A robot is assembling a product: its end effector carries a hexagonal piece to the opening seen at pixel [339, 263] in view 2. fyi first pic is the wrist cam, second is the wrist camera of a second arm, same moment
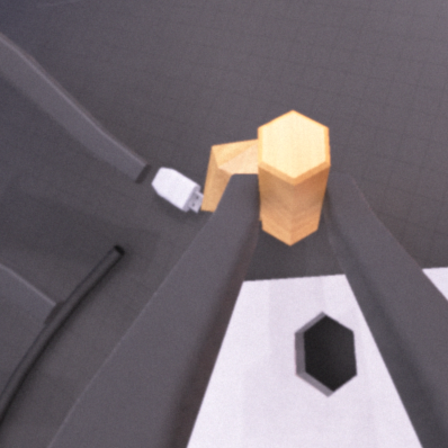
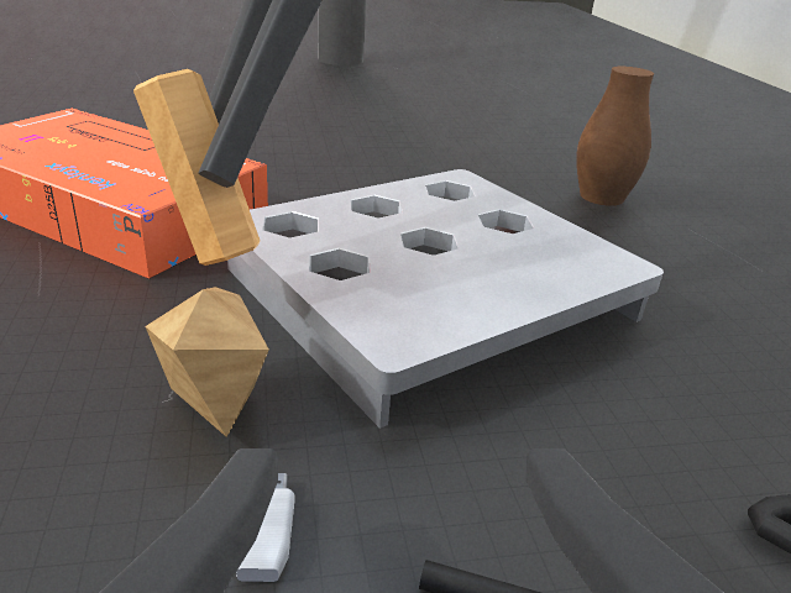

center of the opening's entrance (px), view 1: [324, 353]
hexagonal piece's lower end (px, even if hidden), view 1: [289, 215]
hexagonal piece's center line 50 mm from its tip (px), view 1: [293, 150]
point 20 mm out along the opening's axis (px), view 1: [298, 357]
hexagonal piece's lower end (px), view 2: [232, 255]
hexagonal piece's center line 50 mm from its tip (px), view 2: [170, 90]
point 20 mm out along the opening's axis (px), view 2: [341, 210]
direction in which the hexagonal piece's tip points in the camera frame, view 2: [0.30, 0.93, 0.24]
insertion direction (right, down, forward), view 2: [-0.06, 0.85, 0.52]
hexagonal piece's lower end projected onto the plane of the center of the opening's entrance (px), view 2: [234, 296]
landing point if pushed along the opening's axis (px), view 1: [306, 221]
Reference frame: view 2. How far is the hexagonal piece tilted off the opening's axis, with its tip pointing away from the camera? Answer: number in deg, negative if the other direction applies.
-20
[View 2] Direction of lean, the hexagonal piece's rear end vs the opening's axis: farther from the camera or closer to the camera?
farther
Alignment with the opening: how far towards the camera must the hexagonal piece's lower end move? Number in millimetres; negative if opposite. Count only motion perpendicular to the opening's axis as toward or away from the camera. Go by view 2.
-21.7
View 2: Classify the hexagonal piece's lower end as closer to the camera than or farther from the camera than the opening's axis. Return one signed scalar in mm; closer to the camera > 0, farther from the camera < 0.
21.7
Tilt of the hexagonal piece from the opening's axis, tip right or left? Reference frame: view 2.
right
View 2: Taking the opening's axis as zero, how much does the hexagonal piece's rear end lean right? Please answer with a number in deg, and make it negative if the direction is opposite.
-18
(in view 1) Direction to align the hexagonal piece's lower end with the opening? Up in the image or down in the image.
down
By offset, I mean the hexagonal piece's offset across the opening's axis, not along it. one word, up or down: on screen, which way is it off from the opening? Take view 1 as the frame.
up
